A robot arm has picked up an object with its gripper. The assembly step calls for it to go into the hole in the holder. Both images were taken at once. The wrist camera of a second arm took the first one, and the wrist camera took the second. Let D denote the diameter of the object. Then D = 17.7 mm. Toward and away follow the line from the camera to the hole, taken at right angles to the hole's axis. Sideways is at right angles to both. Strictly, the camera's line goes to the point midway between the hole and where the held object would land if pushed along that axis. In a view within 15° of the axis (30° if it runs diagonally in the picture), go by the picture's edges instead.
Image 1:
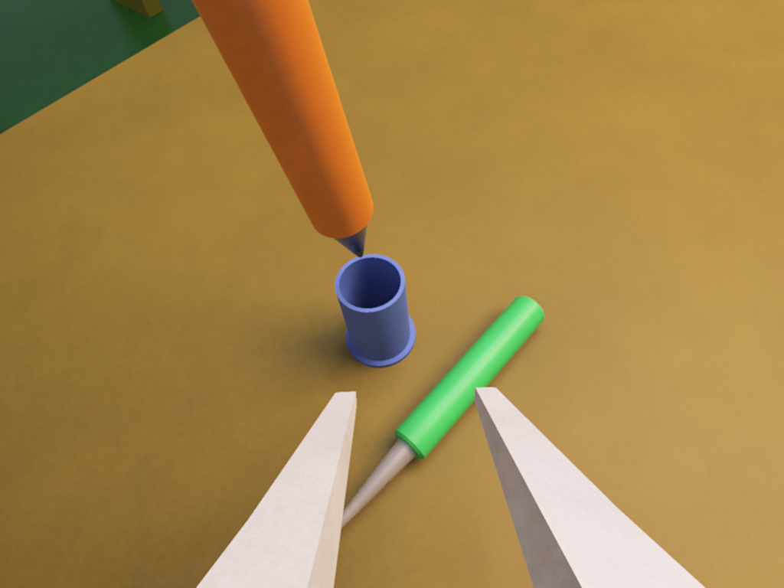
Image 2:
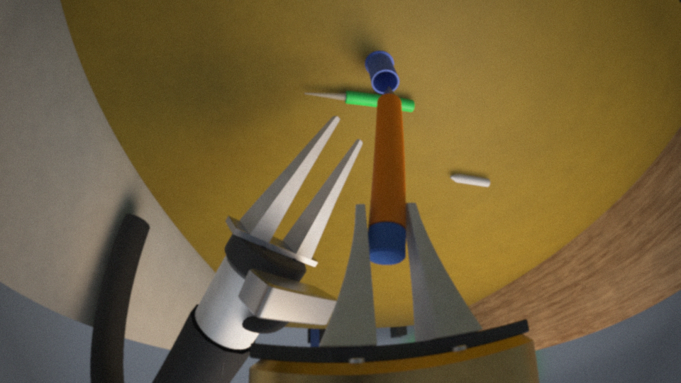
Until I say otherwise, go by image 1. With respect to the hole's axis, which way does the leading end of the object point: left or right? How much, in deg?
6° right
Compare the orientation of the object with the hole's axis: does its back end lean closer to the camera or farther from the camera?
closer
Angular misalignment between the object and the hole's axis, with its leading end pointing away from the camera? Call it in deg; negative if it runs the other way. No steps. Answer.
6
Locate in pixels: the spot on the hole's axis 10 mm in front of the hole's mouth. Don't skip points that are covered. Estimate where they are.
[366, 264]
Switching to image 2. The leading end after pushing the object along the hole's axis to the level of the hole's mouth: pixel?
[386, 79]
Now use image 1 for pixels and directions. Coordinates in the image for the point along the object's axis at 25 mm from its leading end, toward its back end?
[341, 209]
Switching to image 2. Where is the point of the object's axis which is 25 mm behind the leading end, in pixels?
[389, 104]
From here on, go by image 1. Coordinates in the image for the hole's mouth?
[369, 282]
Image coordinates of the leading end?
[360, 255]
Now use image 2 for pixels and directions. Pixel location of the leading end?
[388, 87]
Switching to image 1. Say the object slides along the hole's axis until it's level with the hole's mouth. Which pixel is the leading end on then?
[365, 277]
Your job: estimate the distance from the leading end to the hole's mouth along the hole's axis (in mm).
12.4
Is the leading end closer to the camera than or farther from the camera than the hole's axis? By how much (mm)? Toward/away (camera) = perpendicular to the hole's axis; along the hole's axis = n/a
2.1 mm farther
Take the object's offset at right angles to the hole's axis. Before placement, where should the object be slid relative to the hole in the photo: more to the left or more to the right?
It should be slid more to the right.
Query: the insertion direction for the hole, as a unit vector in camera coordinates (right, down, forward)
[0.08, 0.55, 0.83]
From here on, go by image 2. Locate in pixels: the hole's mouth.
[385, 82]
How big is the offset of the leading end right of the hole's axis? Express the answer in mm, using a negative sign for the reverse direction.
1.5
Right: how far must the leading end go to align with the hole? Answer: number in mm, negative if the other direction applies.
-1.5
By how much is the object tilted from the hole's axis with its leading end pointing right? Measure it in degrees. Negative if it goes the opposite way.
8
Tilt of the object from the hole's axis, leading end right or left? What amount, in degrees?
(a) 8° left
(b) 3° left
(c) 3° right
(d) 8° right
d
